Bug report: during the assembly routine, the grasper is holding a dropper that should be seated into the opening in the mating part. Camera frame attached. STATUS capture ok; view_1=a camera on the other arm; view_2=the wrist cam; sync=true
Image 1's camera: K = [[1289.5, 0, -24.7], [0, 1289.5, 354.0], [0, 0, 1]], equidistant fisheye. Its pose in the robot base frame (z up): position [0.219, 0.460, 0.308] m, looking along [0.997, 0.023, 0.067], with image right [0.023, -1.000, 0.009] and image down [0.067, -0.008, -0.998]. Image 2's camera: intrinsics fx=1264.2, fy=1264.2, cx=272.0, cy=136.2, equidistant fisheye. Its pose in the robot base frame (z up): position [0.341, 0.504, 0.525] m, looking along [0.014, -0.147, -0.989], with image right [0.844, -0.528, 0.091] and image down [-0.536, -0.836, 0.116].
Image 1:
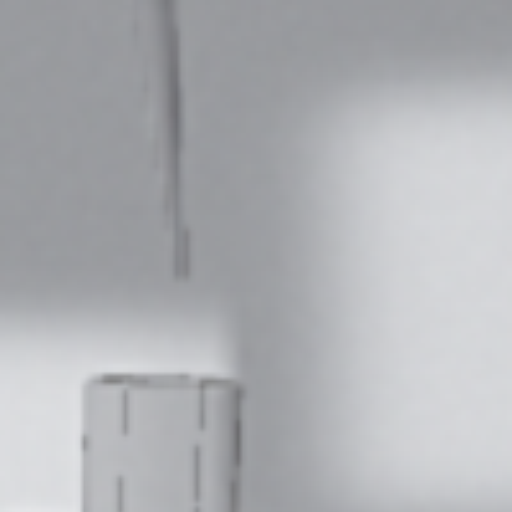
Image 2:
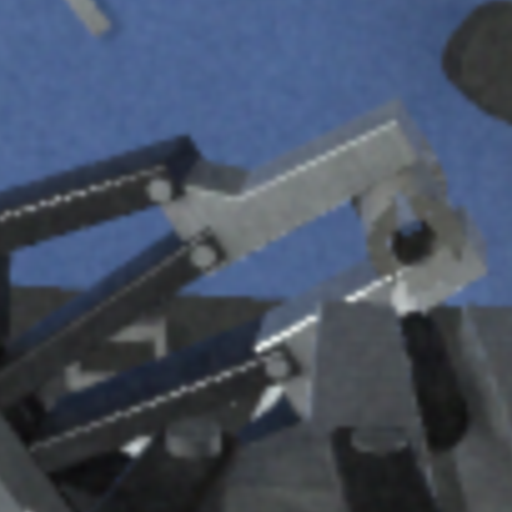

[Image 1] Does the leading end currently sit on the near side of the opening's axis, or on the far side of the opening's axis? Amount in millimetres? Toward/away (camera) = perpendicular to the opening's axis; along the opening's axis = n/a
4.7 mm to the near side
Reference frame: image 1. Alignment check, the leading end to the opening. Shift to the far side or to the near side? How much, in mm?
4.7 mm to the far side
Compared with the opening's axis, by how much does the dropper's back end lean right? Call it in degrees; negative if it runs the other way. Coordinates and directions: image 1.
-6
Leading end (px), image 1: (181, 279)
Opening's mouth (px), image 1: (163, 380)
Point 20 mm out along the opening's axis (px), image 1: (167, 191)
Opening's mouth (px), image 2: (415, 244)
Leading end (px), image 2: (399, 281)
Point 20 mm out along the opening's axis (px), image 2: (427, 279)
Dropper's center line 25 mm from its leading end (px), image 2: (408, 316)
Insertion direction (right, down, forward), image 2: [0.02, -0.20, 0.98]
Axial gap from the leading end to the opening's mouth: 10.8 mm
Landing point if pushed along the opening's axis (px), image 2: (394, 262)
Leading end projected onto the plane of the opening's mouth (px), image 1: (178, 384)
